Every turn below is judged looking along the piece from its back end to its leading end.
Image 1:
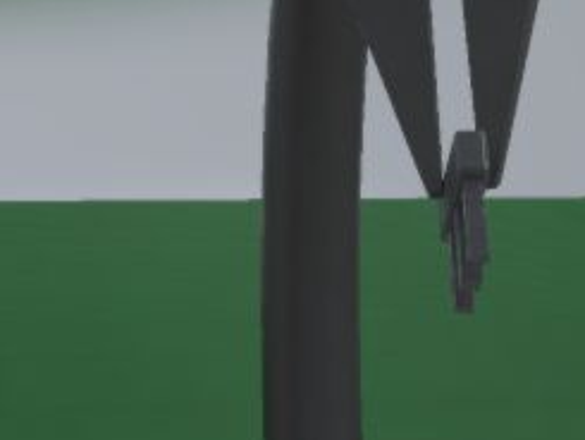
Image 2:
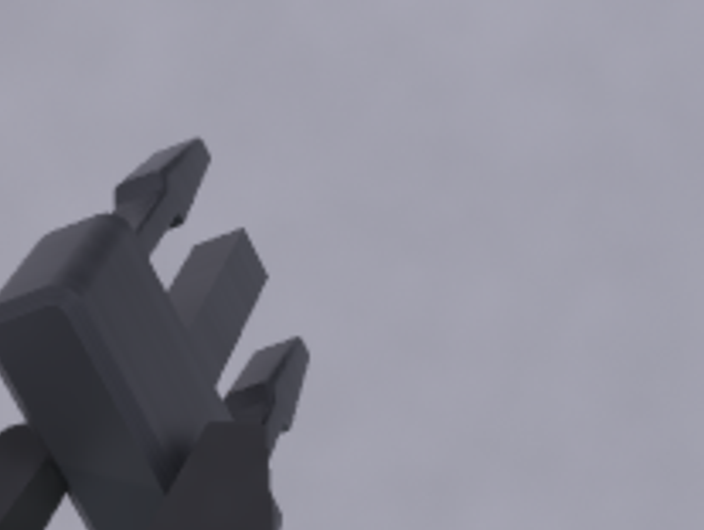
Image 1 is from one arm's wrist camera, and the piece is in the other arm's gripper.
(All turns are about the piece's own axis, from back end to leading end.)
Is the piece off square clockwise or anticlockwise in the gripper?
anticlockwise
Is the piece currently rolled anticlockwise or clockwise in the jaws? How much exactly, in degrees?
anticlockwise, 21°
